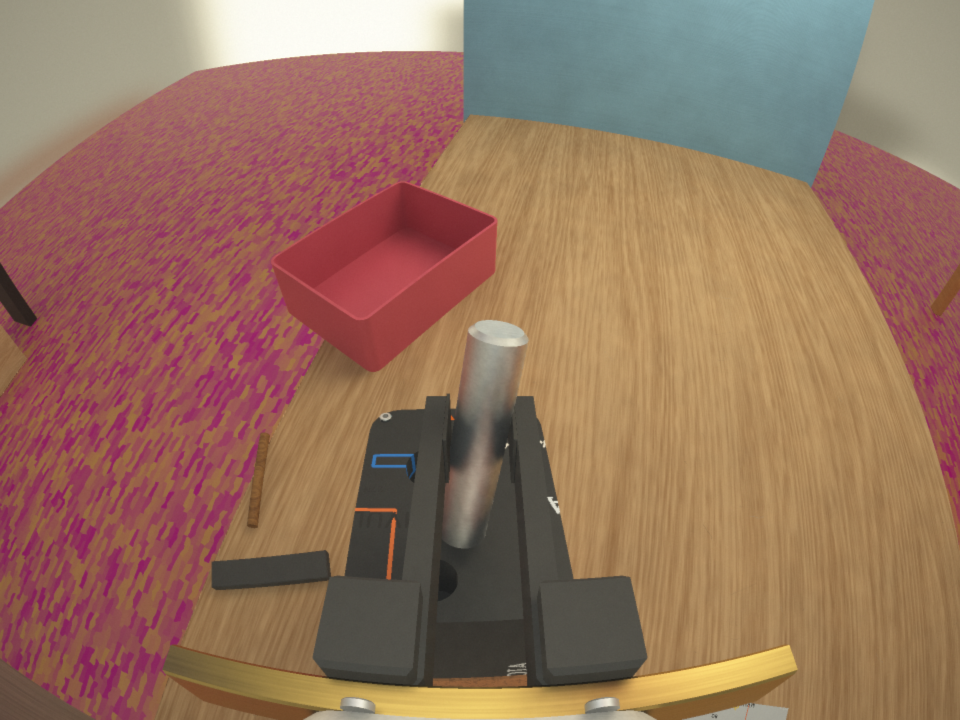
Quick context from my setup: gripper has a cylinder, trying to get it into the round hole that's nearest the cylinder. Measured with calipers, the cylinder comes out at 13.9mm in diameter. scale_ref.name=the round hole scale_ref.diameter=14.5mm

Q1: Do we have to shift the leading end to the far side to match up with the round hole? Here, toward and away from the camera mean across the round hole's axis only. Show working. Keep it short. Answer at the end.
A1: Leading end at (461, 534), round hole at (432, 579)
Gap along the axis ≈ 4.2 mm
Pushed straight in, it lands at (461, 542)
Its miss has a component of 34.9 px to the far side
Scale that way ≈ 2.85 px/mm
Offset = 34.9 / 2.85 = 12.2 mm
=> No
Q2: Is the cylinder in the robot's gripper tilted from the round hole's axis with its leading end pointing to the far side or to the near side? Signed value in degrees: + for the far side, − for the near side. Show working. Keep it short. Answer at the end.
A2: Leading end at (461, 534)
50 mm back along its center line: (489, 382)
If it were straight, that would be at (454, 400)
The difference has a component of 20.2 px to the far side
At about 2.69 px/mm, that's 20.2 / 2.69 = 7.5 mm
Its tail end leans asin(7.5 / 50) = 9° that way, so its leading end points to the near side
=> -9
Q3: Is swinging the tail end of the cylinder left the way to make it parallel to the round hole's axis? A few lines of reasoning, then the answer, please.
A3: Leading end at (461, 534)
50 mm back along its center line: (489, 382)
If it were straight, that would be at (454, 400)
The difference has a component of 38.4 px right
At about 4.38 px/mm, that's 38.4 / 4.38 = 8.8 mm
Its tail end leans asin(8.8 / 50) = 10° that way, so its leading end points left
=> Yes
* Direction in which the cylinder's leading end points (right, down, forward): [-0.16, 0.91, 0.39]
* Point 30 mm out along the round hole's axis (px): (422, 516)
